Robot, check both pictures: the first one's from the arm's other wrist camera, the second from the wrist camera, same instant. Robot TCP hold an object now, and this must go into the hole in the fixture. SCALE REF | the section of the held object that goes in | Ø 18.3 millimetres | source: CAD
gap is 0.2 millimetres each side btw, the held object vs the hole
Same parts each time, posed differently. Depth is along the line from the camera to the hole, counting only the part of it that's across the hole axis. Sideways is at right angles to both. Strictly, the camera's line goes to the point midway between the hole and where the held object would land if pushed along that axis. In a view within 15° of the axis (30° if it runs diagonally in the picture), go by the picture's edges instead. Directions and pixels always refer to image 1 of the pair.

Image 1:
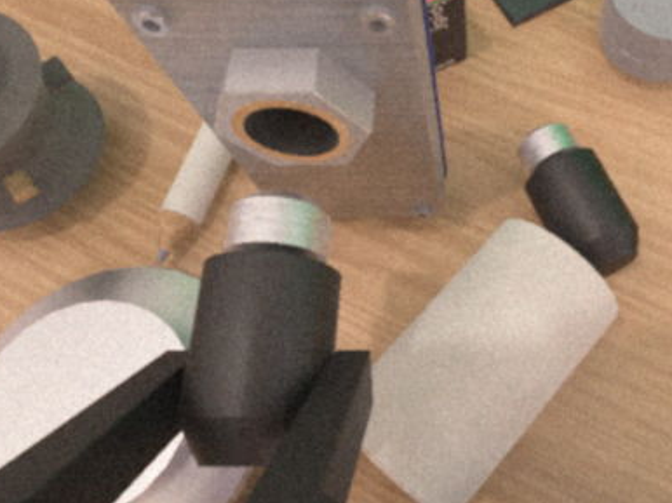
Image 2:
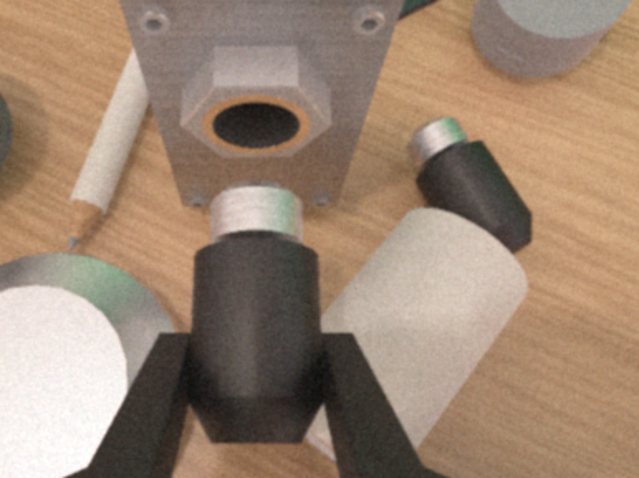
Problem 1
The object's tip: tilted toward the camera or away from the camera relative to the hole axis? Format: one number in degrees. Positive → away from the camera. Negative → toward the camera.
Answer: 0
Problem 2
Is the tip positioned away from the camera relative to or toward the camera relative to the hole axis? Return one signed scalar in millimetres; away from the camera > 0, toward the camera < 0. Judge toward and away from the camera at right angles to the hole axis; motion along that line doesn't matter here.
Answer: -0.2
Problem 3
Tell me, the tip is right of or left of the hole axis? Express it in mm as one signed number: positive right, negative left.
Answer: 0.0
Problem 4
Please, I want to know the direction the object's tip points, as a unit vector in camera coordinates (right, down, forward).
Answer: [0.00, -0.94, 0.34]

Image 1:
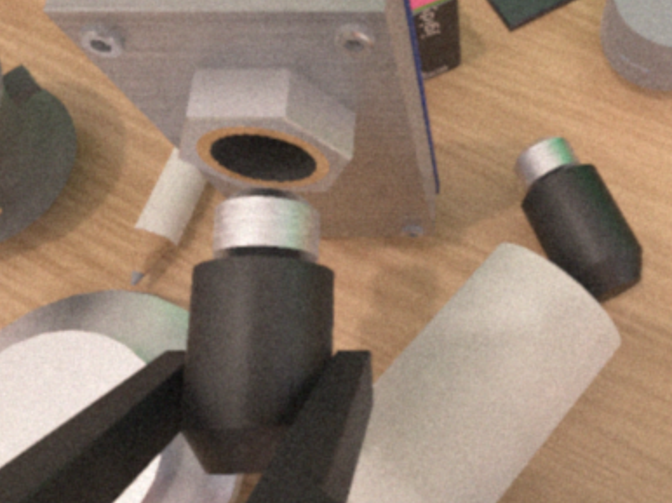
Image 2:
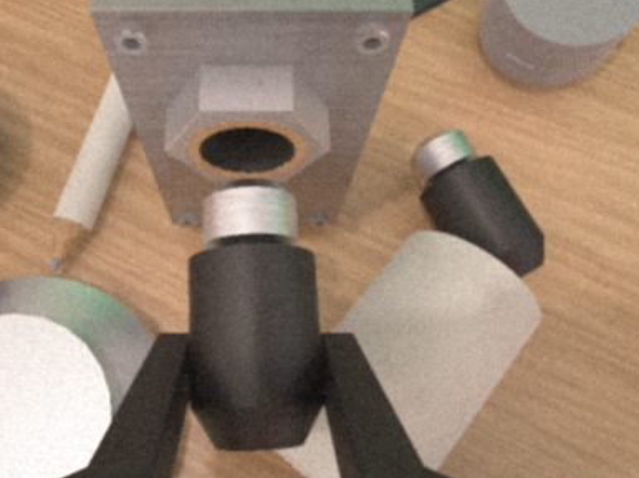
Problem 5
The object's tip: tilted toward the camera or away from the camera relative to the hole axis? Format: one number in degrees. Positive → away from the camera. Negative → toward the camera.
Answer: -4
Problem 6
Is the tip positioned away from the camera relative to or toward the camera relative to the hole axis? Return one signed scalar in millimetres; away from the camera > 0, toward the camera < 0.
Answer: 3.8
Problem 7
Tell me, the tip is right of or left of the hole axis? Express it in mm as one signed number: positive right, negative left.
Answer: 1.7
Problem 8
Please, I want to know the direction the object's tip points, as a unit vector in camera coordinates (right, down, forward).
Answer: [-0.04, -0.97, 0.25]

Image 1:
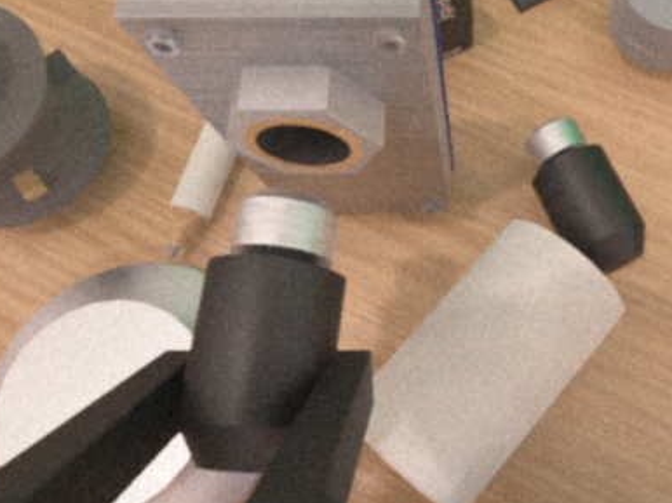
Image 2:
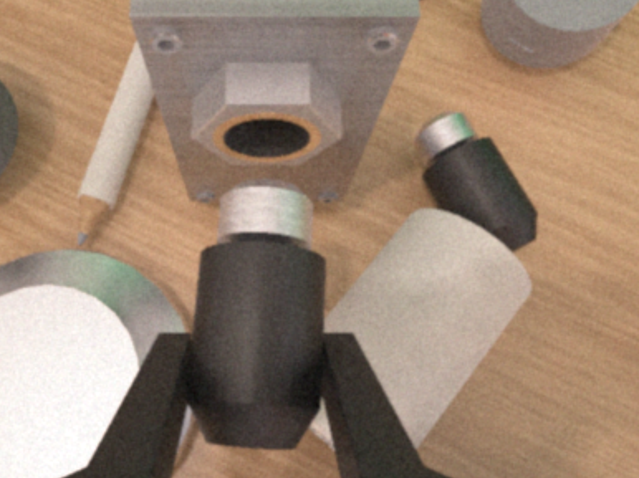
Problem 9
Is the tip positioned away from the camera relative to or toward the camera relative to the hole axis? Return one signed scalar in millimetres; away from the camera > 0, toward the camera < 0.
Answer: -4.4
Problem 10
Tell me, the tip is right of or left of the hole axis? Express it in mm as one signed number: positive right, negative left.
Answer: -1.4
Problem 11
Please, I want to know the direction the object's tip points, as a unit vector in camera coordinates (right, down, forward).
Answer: [0.07, -0.96, 0.28]

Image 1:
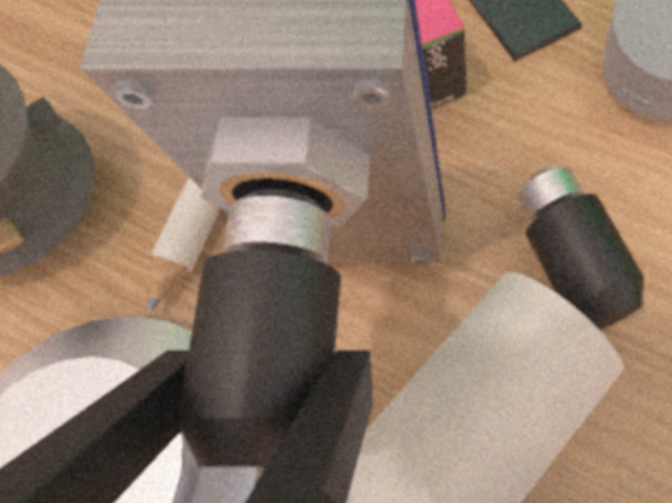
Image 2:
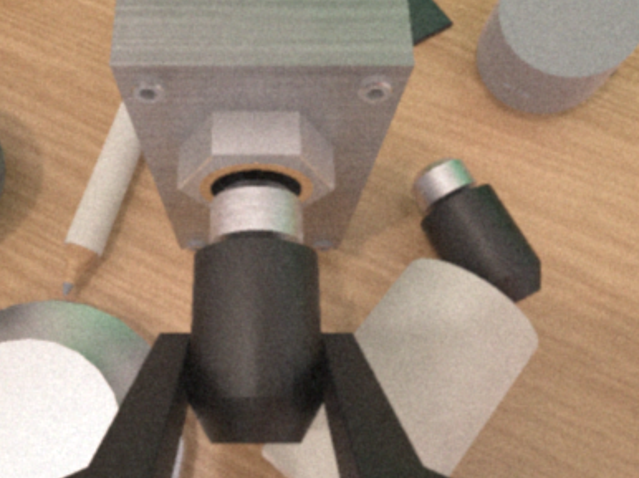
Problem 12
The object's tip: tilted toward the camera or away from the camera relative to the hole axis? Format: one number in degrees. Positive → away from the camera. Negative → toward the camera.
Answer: 0
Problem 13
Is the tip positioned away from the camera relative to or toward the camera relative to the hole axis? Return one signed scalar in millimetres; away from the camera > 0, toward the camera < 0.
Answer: 0.0
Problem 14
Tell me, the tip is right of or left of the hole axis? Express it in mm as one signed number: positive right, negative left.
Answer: 0.0
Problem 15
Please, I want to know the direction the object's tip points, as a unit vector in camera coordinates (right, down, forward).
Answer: [0.00, -0.94, 0.34]
